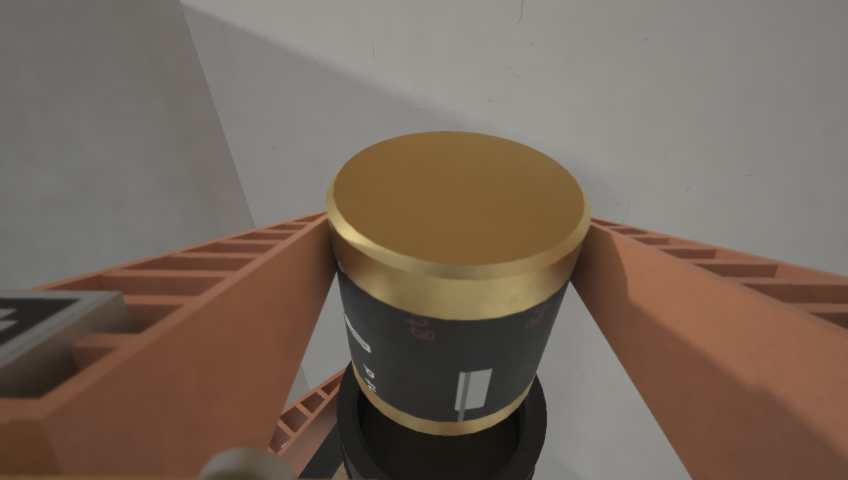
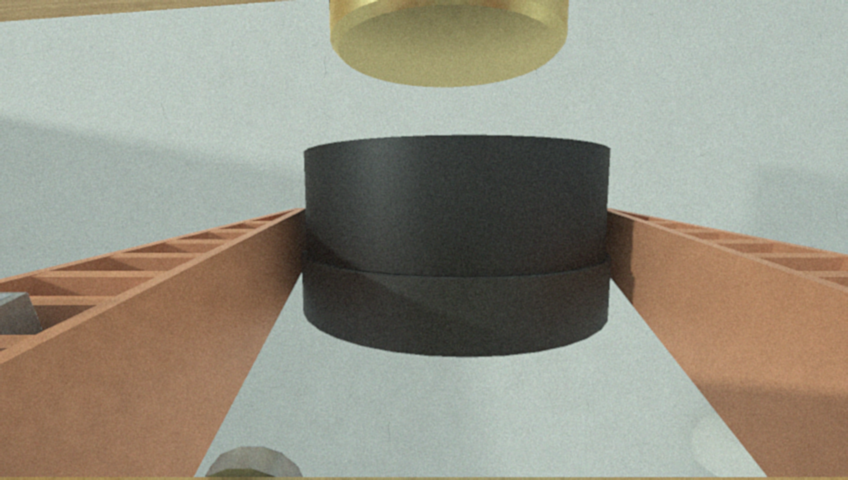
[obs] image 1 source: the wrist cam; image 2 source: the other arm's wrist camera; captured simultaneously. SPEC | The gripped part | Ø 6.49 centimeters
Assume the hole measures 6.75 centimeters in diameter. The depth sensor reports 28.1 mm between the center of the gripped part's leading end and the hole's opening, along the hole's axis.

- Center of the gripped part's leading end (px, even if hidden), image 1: (443, 346)
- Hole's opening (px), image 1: (441, 393)
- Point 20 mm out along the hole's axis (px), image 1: (443, 365)
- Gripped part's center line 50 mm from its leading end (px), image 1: (452, 238)
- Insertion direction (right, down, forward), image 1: [-0.01, 0.77, 0.64]
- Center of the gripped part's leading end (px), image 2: (446, 57)
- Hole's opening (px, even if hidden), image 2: (452, 156)
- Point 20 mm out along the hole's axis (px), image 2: (453, 85)
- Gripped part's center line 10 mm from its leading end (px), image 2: (446, 20)
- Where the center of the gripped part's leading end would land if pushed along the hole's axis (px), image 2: (445, 157)
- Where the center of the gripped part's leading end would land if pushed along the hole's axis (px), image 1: (439, 387)

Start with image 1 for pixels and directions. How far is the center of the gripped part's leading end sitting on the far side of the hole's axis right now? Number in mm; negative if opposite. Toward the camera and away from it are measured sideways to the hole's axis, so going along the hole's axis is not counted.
3

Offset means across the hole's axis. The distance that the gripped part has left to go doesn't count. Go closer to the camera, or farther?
Closer.

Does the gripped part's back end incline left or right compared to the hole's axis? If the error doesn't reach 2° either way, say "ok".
ok

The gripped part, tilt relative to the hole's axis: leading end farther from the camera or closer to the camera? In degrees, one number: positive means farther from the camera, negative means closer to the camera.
0
